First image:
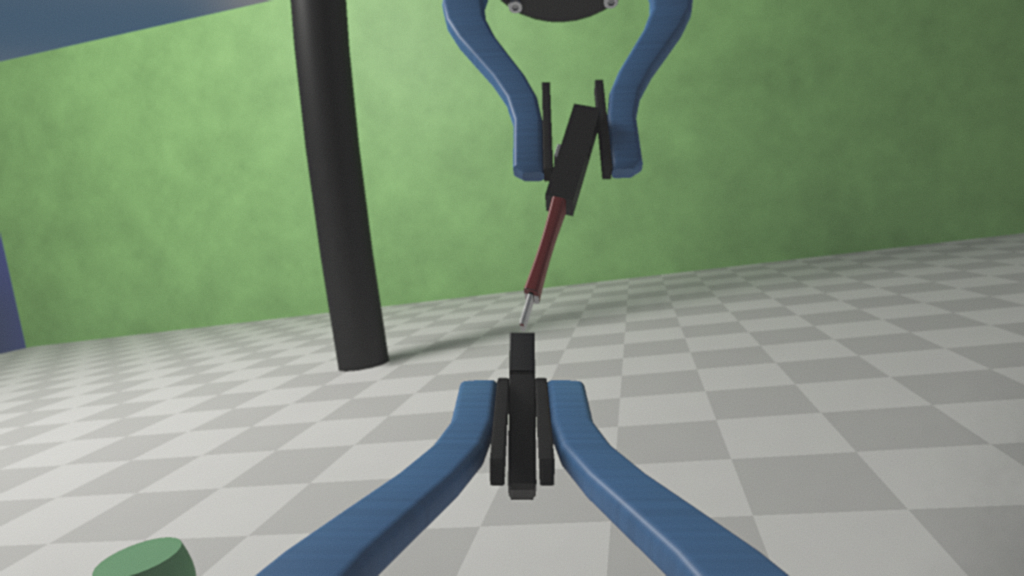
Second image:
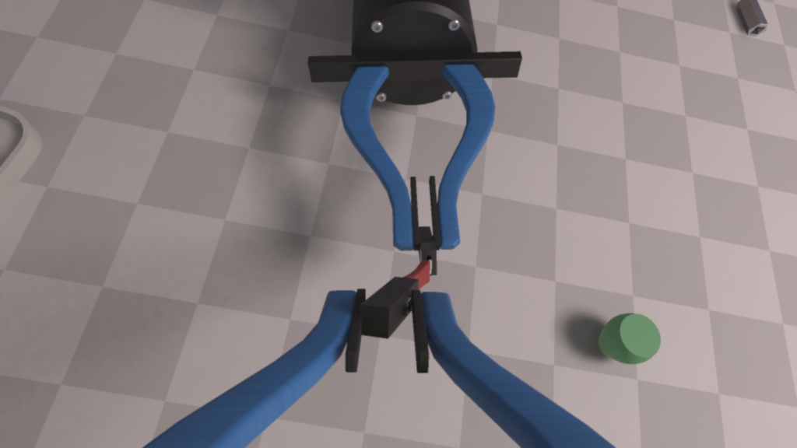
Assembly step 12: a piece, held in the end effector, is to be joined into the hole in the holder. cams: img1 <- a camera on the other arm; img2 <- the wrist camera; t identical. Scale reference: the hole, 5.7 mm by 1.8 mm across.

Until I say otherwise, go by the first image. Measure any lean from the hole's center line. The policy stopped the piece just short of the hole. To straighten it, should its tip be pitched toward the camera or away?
Its tip should be pitched toward the camera.
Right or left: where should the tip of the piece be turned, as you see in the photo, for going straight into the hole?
right
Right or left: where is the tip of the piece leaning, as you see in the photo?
left
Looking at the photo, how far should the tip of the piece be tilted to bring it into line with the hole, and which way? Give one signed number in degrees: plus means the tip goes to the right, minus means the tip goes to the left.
16.0°
